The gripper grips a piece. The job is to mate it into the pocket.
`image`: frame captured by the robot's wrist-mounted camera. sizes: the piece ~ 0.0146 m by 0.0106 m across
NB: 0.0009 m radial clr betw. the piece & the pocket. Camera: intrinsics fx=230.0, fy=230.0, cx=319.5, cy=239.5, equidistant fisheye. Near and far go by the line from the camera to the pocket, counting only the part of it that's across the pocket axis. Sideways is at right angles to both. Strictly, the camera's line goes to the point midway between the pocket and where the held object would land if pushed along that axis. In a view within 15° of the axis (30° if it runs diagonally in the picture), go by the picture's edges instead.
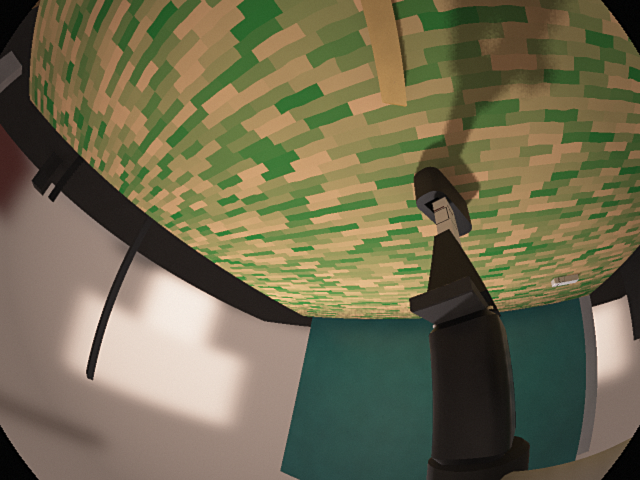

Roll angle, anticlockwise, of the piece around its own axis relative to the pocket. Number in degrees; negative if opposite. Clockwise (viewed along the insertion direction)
-7

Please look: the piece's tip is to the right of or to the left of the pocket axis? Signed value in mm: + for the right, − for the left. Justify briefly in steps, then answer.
Tip at (442, 206), pocket at (436, 206)
Gap along the axis ≈ 3.4 mm
Pushed straight in, it lands at (442, 203)
Its miss has a component of 6.3 px to the right
Scale that way ≈ 1.27 px/mm
Offset = 6.3 / 1.27 = 5.0 mm
So: 5.0

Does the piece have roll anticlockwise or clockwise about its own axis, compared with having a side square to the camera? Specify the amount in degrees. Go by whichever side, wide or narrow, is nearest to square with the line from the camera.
anticlockwise, 15°

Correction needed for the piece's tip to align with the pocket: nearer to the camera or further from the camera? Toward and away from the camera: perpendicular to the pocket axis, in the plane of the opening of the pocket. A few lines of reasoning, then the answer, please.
Tip at (442, 206), pocket at (436, 206)
Gap along the axis ≈ 3.4 mm
Pushed straight in, it lands at (442, 203)
Its miss has a component of 2.2 px nearer to the camera
Scale that way ≈ 0.87 px/mm
Offset = 2.2 / 0.87 = 2.5 mm
So: further

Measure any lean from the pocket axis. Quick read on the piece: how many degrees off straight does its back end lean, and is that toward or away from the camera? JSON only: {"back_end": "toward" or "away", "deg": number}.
{"back_end": "toward", "deg": 13}

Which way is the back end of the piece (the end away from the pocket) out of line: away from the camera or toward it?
Toward it

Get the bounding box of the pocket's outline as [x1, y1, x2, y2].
[423, 197, 448, 215]

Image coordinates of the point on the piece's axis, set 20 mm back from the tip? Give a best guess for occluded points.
(446, 224)

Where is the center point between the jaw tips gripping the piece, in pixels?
(451, 244)

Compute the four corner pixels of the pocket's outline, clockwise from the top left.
(423, 204), (437, 197), (448, 208), (435, 215)

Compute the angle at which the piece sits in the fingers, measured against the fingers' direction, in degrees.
12°

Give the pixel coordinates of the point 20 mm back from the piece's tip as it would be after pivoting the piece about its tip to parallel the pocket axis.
(446, 228)
